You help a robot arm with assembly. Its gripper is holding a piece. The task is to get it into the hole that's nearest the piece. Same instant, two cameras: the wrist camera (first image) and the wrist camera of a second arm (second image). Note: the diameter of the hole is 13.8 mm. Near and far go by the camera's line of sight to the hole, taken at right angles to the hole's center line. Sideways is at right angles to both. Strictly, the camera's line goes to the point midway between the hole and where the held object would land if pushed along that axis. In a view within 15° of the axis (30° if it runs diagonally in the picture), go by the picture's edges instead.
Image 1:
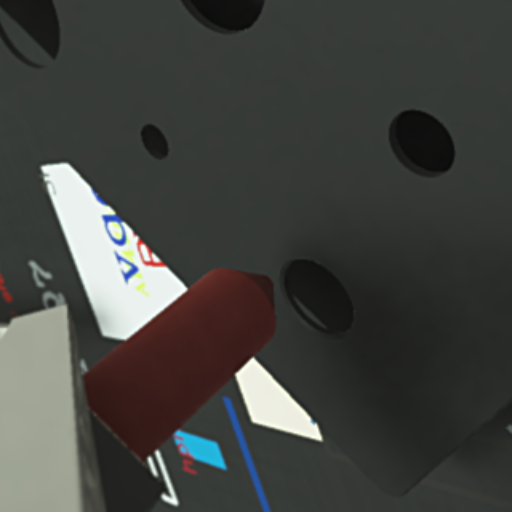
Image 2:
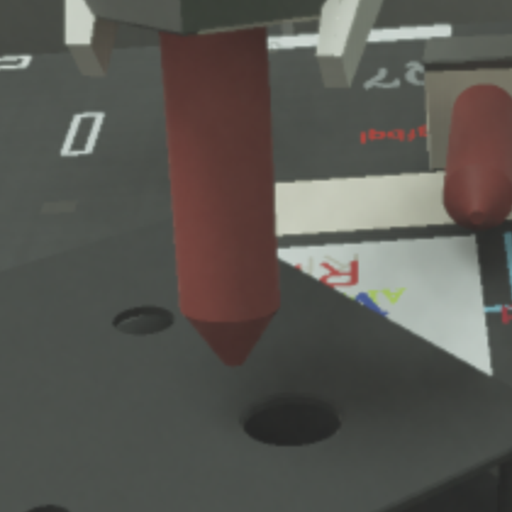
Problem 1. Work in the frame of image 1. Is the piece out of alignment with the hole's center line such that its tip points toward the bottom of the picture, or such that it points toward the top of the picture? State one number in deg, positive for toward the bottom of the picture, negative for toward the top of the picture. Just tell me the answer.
-4
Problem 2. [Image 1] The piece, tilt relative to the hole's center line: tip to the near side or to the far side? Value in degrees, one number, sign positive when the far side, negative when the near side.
8
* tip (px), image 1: [265, 282]
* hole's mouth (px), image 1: [315, 298]
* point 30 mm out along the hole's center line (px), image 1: [185, 400]
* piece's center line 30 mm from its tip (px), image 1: [145, 389]
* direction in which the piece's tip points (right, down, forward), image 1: [0.66, -0.38, 0.64]
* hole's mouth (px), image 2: [292, 418]
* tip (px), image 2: [233, 362]
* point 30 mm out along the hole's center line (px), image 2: [281, 217]
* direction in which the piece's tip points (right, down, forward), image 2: [0.01, 0.91, 0.42]
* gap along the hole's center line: 0.9 cm
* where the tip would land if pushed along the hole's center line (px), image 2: [238, 417]
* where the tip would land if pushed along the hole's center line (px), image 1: [301, 256]
